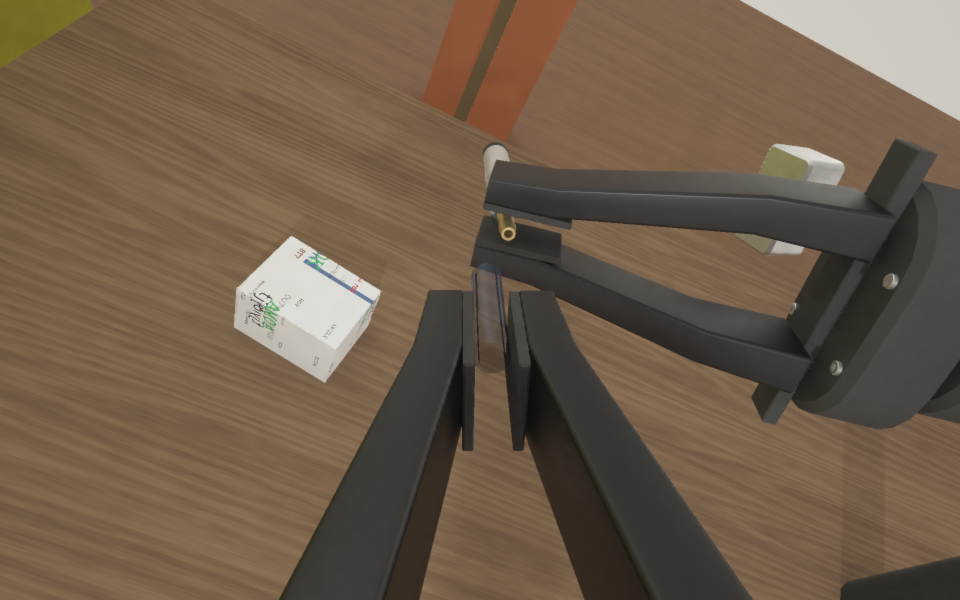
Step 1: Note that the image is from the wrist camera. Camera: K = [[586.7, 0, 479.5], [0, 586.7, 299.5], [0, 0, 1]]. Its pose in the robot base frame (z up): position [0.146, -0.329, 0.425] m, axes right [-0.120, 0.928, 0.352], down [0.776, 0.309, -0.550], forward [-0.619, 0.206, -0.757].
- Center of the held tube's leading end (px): (486,276)
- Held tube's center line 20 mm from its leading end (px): (488,311)
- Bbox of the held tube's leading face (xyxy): [471, 262, 500, 289]
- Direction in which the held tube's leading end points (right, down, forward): [-0.02, -0.50, 0.86]
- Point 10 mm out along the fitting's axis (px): (510,246)
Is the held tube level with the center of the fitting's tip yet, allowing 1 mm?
No
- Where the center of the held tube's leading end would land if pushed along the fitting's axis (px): (483,235)
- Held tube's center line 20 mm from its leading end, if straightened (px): (488,311)
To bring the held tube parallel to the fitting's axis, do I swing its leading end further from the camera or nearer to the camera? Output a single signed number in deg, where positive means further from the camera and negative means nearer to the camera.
0
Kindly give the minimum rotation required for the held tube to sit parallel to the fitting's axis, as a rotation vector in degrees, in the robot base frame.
[0, 0, 0]
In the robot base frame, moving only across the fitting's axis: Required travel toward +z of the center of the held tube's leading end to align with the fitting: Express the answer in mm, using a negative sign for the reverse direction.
3
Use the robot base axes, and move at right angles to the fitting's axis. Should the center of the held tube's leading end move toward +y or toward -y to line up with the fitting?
+y
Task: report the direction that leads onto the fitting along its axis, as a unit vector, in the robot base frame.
[-0.92, 0.00, -0.39]
